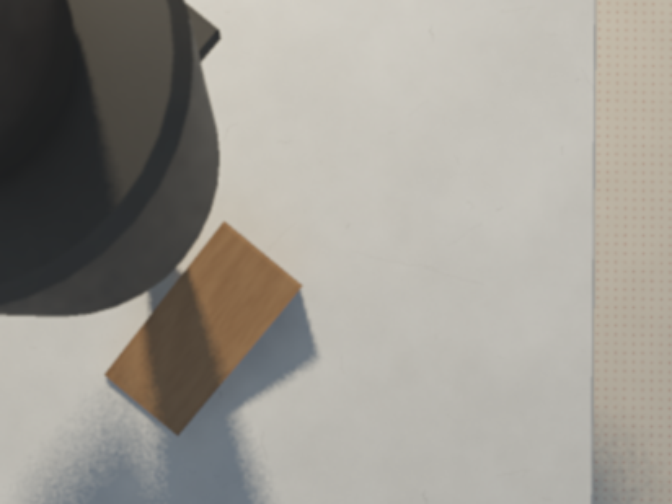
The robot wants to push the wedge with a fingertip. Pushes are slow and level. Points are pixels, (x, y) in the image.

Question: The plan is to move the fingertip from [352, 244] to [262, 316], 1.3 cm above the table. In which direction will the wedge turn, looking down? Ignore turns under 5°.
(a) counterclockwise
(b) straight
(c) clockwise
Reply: c
